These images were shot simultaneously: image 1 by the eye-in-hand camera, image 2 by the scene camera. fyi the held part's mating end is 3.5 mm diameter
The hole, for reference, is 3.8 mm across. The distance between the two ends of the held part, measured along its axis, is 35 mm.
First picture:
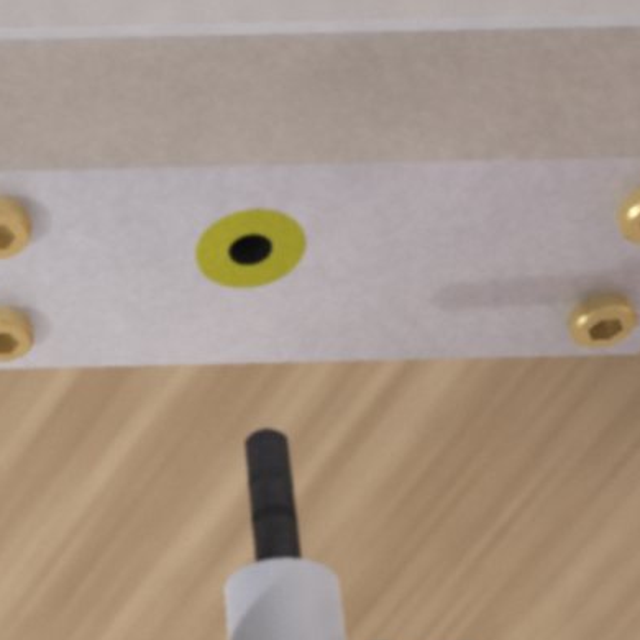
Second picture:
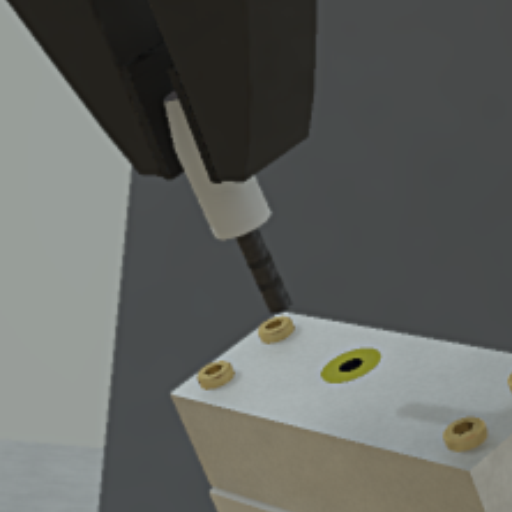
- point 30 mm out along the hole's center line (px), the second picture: [278, 185]
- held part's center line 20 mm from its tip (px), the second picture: [225, 186]
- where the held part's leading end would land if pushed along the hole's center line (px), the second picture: [316, 393]
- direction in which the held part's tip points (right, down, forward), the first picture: [0.03, -0.78, 0.62]
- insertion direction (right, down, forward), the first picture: [-0.02, -0.78, 0.63]
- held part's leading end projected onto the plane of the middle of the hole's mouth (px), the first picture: [244, 309]
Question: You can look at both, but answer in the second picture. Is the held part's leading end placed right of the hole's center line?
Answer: no
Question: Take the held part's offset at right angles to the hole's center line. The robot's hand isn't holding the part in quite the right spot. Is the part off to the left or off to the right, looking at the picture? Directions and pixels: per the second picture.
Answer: It's off to the left.
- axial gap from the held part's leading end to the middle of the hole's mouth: 14.2 mm
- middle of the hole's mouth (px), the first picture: [250, 249]
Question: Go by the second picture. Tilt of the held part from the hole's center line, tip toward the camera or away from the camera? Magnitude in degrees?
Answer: toward, 2 degrees
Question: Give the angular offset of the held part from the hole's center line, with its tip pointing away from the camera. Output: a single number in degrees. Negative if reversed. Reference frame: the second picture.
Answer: -2
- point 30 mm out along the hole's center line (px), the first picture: [305, 554]
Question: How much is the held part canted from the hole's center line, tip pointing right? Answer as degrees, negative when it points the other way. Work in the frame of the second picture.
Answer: 2
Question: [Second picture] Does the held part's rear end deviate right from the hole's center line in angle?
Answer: no
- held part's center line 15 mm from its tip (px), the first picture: [282, 599]
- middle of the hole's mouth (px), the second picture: [350, 365]
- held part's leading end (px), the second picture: [282, 310]
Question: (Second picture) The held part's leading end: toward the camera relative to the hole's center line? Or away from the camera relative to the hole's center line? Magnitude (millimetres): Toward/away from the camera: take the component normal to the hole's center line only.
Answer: toward, 4.3 mm
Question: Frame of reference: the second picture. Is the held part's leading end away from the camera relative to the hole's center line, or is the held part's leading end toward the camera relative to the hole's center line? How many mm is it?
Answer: toward, 4.3 mm
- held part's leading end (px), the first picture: [265, 437]
